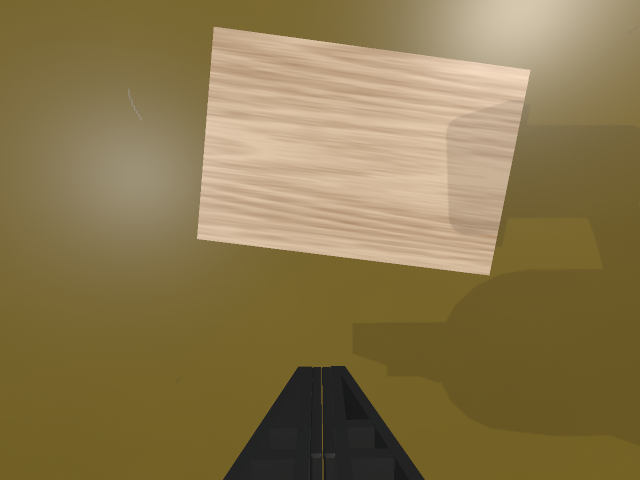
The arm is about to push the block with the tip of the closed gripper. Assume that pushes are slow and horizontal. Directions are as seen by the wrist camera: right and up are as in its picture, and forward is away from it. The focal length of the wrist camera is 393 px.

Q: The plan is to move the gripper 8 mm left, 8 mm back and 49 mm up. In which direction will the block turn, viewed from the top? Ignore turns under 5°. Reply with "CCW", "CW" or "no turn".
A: CW
